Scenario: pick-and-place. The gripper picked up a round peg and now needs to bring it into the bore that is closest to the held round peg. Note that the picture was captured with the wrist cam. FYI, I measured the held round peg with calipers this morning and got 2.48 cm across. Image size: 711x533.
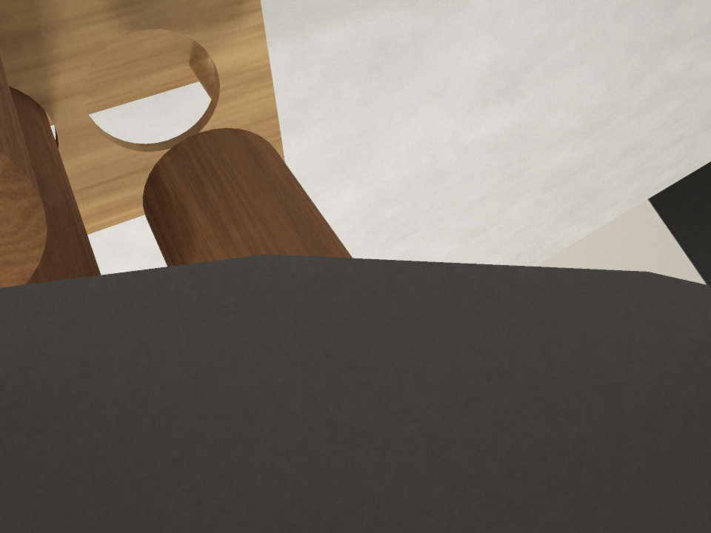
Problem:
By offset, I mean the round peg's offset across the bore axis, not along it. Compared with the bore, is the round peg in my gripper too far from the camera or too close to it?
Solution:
It's too far from the camera.
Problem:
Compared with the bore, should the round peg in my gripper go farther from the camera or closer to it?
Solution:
It should go closer to the camera.
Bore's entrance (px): (155, 94)
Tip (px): (216, 191)
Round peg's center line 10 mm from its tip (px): (236, 227)
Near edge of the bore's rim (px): (122, 36)
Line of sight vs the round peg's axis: 41°
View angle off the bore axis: 32°
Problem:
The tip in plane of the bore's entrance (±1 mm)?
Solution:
No
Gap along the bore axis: 30.2 mm
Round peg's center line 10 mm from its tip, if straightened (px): (236, 227)
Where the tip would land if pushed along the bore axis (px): (166, 104)
